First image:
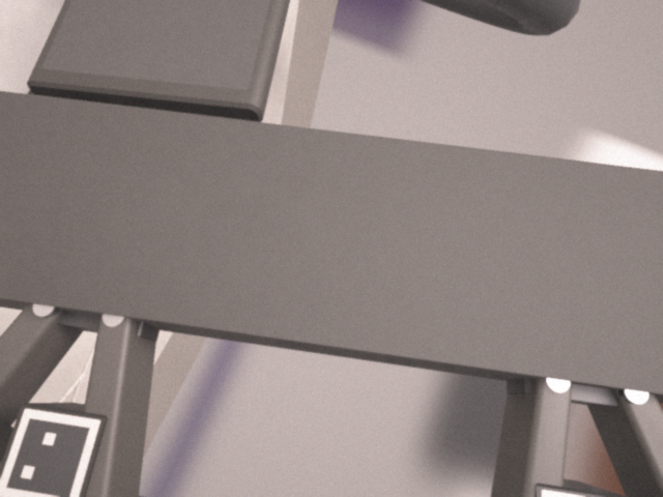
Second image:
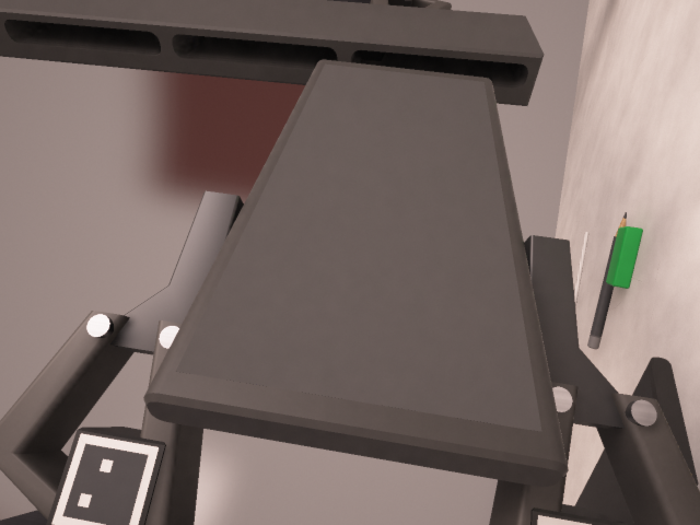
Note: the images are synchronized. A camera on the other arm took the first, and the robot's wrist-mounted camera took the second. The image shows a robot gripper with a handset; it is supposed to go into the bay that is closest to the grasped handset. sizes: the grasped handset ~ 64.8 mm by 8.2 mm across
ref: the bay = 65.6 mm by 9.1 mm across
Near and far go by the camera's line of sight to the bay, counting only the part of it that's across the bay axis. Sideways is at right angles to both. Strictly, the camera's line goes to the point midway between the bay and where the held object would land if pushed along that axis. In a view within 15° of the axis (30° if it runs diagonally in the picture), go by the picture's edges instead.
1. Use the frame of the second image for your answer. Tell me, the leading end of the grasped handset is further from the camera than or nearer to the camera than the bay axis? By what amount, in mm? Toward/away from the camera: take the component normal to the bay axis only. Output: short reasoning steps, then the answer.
The second image: tip at (402, 78), bay at (437, 69)
The first image: tip at (143, 105), bay at (87, 117)
Let g be the gap along the axis, d the offset away from the second image's camera, and s the offset to the right in the second image
s ≈ -12.4 mm
In the second image it looks 2.4 mm out along the axis: 0.34 g + 0.94 d + 0.09 s = 2.4
In the first image it looks 8.9 mm out along the axis: 0.89 g - 0.38 d - 0.24 s = 8.9
Solving: g = 7.1 mm, d = 1.2 mm
So: further, 1.2 mm
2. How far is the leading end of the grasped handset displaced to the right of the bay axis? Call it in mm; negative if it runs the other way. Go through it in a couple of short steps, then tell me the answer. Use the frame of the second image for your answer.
Tip at (402, 78), bay at (437, 69)
Gap along the axis ≈ 7.0 mm
Pushed straight in, it lands at (403, 71)
Its miss has a component of 33.3 px to the left
Scale that way ≈ 2.68 px/mm
Offset = 33.3 / 2.68 = 12.4 mm
So: -12.4
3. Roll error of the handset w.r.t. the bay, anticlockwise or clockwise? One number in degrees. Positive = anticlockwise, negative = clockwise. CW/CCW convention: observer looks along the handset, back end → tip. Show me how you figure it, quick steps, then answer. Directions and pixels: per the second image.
Across its tip, its midline runs from (319, 69) to (488, 88)
Matched to the bay, that would run from (319, 71) to (488, 86)
So it's rolled about 1° clockwise
So: -1
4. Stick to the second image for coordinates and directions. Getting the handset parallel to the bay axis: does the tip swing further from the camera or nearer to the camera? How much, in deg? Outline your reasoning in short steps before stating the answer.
Tip at (402, 78)
50 mm back along its center line: (392, 146)
If it were straight, that would be at (392, 144)
The difference has a component of 2.5 px further from the camera
At about 3.15 px/mm, that's 2.5 / 3.15 = 0.8 mm
Its back end leans asin(0.8 / 50) = 1° that way, so its tip points nearer to the camera
So: further, 1 degree
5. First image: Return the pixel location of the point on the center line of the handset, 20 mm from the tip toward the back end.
(163, 47)
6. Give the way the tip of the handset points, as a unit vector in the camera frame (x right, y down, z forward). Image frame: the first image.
[-0.14, 0.93, -0.33]
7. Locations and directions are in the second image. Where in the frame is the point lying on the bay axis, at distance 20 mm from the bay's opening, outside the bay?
(437, 90)
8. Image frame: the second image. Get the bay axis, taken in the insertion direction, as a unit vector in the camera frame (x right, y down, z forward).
[0.15, -0.67, 0.72]
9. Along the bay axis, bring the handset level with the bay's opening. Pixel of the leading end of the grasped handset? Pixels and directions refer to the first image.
(136, 127)
